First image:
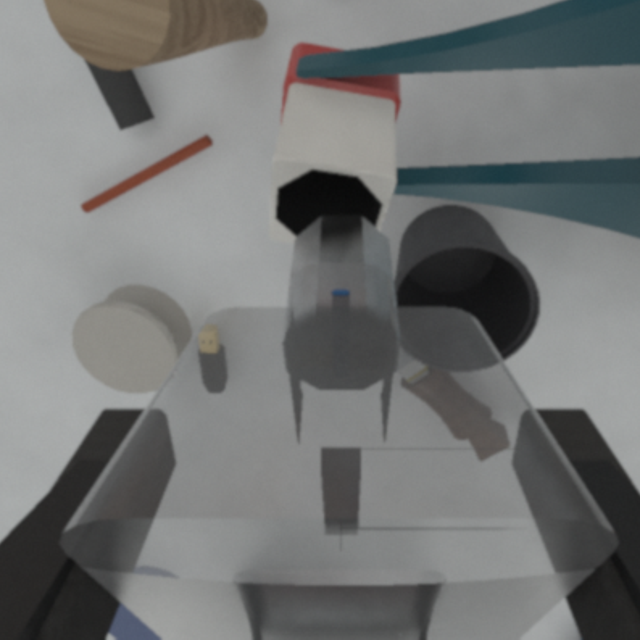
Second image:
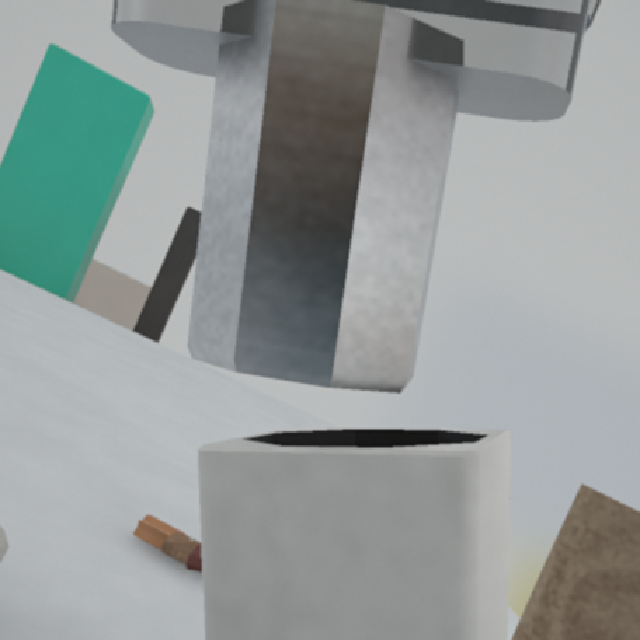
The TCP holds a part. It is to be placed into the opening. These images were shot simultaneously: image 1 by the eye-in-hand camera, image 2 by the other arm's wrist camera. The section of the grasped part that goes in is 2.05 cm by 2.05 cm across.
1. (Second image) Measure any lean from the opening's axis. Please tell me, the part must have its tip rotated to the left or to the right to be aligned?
To the right.
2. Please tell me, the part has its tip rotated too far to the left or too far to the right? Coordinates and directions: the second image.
Too far to the left.
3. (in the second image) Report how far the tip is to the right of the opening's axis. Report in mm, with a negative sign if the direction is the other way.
-6.2
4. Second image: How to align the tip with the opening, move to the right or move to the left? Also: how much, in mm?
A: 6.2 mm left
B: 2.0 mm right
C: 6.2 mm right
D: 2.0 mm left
C
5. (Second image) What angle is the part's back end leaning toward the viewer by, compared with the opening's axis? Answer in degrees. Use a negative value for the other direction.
4
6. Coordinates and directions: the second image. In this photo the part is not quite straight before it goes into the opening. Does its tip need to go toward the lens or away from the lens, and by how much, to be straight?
Toward the lens, 4°
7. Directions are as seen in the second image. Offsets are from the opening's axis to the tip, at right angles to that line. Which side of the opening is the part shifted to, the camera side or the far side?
The camera side, 2.6 mm.
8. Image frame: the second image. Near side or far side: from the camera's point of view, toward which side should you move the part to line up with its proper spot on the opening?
Far side
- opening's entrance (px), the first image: (327, 211)
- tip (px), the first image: (341, 250)
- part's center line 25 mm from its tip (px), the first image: (341, 336)
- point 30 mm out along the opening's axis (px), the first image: (315, 326)
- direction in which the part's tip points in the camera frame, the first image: [0.00, -0.67, 0.74]
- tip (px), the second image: (303, 373)
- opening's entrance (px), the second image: (367, 436)
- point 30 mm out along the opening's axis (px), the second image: (365, 122)
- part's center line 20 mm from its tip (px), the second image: (333, 154)
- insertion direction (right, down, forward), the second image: [0.01, 0.99, 0.16]
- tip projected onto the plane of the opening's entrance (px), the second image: (304, 439)
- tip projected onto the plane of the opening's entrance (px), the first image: (343, 229)
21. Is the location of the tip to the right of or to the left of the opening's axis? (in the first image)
right
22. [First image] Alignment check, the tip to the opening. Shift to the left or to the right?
left
